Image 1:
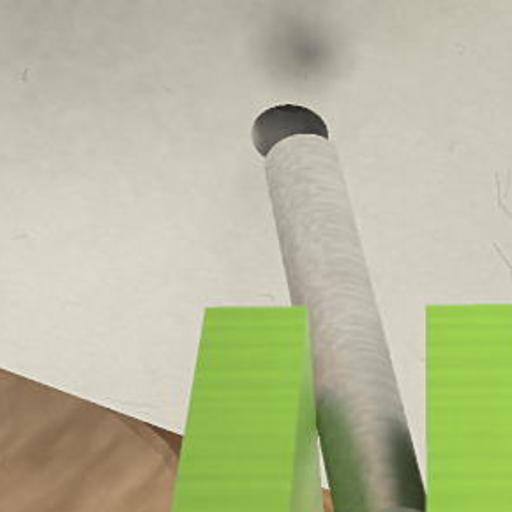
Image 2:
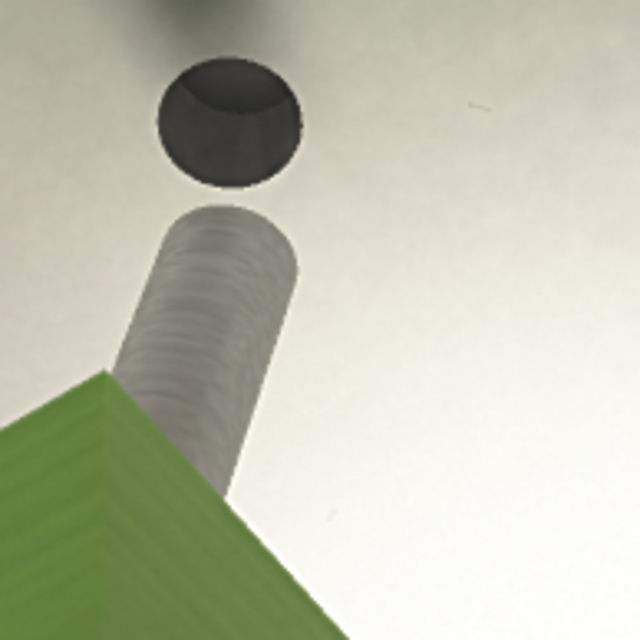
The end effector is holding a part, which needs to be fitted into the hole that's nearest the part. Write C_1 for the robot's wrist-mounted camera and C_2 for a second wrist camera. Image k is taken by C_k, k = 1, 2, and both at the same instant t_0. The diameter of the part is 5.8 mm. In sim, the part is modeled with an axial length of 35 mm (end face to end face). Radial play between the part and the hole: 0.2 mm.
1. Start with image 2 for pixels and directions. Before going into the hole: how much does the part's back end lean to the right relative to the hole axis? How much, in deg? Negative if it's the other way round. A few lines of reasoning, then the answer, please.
Tip at (229, 263)
10 mm back along its center line: (175, 412)
If it were straight, that would be at (210, 395)
The difference has a component of 32.5 px to the left
At about 25.88 px/mm, that's 32.5 / 25.88 = 1.3 mm
Its back end leans asin(1.3 / 10) = 7° that way, so its tip points to the right
Final answer: -7

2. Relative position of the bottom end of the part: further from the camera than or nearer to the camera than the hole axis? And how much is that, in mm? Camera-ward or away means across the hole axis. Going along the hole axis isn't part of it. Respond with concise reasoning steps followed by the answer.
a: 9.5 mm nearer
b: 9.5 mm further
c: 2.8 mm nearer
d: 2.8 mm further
Image 2: tip at (229, 263), hole at (229, 124)
Image 1: tip at (301, 164), hole at (289, 135)
Let g be the gap along the axis, d the offset away from image 2's camera, and s the offset to the right in image 2
s ≈ 0.8 mm
In image 2 it looks 5.6 mm out along the axis: 0.47 g + 0.88 d - 0.01 s = 5.6
In image 1 it looks 2.1 mm out along the axis: 0.63 g - 0.63 d - 0.45 s = 2.1
Solving: g = 6.7 mm, d = 2.8 mm
Final answer: d

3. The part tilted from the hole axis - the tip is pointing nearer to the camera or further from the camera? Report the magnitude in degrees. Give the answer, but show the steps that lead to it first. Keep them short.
If it were straight, the part would be seen about 31° from end-on
It's seen about 37° from end-on
Its back end leans 37 - 31 = 6° further from the camera, so its tip points nearer to the camera
Final answer: Nearer, 6 degrees
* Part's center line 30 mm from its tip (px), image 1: (372, 471)
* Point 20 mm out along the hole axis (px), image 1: (283, 315)
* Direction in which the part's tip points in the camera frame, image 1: [-0.18, -0.76, 0.63]
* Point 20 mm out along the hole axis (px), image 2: (191, 379)
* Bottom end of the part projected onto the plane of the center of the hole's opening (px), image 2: (239, 184)
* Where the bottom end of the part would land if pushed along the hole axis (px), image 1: (303, 108)

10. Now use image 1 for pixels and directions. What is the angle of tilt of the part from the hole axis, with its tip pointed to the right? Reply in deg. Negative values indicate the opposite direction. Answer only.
-9
